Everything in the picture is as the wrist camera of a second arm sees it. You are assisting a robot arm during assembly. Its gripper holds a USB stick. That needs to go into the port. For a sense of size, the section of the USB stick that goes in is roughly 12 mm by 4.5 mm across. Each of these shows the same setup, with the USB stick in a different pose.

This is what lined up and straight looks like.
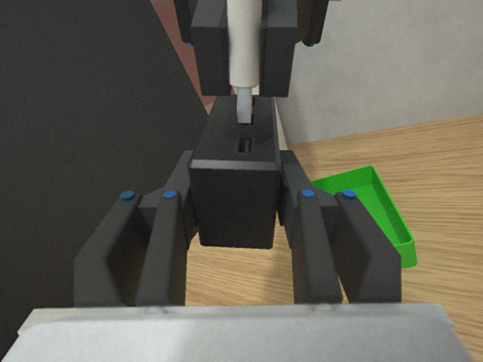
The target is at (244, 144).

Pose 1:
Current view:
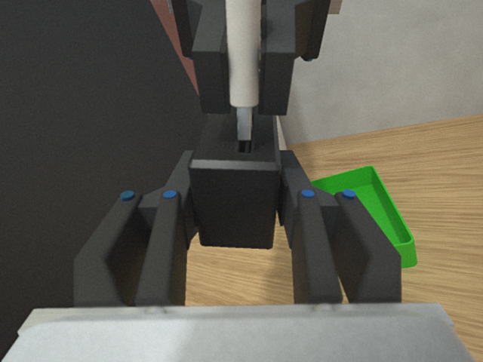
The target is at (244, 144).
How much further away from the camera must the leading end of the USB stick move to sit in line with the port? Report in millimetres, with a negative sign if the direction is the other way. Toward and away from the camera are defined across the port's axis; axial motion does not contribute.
1.5
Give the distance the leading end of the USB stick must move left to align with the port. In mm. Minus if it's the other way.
0.1
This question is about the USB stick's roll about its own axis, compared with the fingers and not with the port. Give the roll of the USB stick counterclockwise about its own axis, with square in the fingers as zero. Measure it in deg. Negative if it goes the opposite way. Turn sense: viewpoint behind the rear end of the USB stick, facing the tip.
0
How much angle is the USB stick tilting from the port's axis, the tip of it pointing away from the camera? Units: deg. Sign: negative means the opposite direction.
-1
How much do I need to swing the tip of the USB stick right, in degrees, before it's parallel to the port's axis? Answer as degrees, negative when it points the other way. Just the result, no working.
-1
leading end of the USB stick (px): (245, 133)

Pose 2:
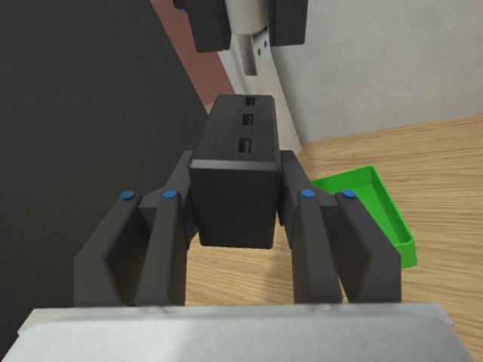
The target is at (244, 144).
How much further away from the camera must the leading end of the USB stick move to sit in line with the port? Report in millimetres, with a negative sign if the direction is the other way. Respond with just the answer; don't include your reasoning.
0.0
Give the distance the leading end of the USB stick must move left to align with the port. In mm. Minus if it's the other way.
4.3
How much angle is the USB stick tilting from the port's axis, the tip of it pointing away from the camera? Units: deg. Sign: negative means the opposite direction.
12
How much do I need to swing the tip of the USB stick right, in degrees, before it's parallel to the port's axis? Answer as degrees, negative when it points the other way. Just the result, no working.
-11
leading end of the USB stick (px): (258, 66)

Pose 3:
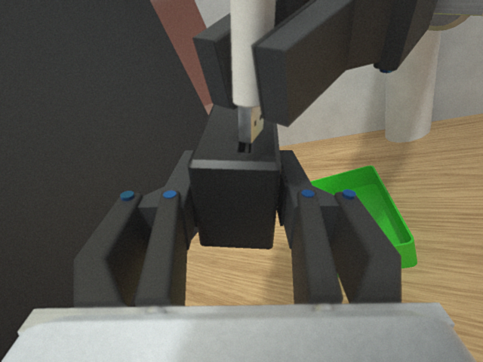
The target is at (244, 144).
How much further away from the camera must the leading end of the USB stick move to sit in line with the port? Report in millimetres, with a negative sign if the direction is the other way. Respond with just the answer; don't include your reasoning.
9.1
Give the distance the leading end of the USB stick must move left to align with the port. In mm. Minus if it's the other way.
2.3
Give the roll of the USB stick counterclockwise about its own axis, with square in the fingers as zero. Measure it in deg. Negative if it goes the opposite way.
17
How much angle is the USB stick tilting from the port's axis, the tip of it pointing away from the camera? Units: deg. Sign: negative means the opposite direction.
0
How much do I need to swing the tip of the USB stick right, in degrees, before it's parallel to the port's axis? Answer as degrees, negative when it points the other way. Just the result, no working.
0
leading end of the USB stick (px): (251, 134)

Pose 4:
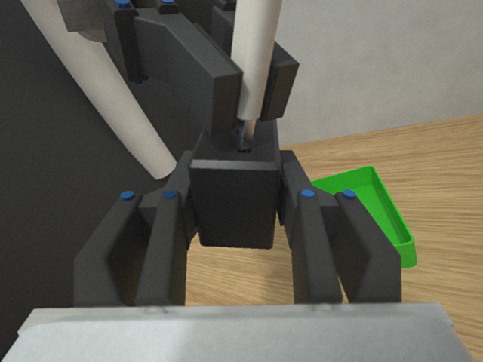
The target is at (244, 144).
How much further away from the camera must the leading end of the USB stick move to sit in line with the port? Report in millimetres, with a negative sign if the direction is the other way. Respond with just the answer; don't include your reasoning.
-0.2
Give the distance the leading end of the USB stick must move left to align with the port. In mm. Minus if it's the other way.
-2.8
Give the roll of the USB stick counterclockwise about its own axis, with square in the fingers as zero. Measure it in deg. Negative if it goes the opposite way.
0
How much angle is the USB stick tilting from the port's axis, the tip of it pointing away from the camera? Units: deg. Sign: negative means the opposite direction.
1
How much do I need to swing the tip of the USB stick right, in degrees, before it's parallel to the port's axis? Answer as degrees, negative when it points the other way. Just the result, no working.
9
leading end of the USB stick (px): (237, 141)

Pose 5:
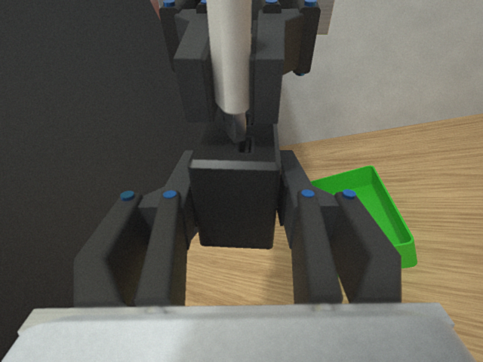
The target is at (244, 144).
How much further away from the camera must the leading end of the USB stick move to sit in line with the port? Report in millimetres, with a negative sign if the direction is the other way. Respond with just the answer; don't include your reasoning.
-0.3
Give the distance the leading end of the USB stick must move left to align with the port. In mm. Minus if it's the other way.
-4.5
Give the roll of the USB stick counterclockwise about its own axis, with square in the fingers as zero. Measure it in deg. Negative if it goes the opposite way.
31
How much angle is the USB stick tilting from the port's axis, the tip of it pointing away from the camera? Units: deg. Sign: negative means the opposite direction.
8
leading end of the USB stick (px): (233, 133)

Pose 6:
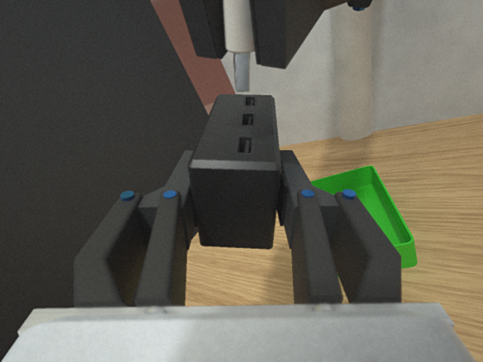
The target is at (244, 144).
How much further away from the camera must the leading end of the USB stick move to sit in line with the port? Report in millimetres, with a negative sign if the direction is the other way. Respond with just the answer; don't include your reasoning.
-2.2
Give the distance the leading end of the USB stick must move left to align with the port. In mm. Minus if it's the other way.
-1.2
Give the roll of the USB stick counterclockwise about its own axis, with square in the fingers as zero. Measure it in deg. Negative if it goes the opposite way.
32
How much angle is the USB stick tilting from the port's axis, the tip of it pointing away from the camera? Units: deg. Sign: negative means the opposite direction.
6
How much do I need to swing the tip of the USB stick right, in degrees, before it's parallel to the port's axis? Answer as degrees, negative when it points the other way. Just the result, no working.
0
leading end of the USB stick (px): (241, 84)

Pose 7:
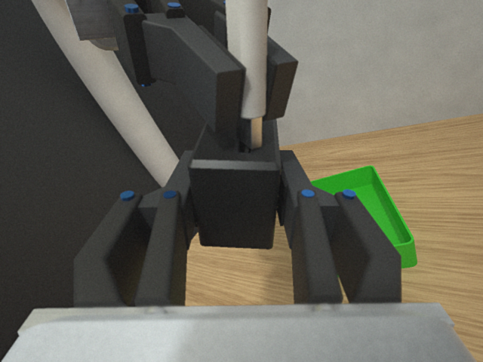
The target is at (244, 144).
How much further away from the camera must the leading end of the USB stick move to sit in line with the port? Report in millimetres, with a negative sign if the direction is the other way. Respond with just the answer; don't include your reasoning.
-0.6
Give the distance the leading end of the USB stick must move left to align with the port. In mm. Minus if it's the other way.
1.4
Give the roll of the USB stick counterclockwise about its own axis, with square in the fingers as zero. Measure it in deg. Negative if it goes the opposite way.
0
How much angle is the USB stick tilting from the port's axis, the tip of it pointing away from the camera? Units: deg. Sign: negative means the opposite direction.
-2
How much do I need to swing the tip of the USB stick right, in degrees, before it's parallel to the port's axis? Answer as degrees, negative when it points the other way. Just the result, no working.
-2
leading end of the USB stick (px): (248, 142)
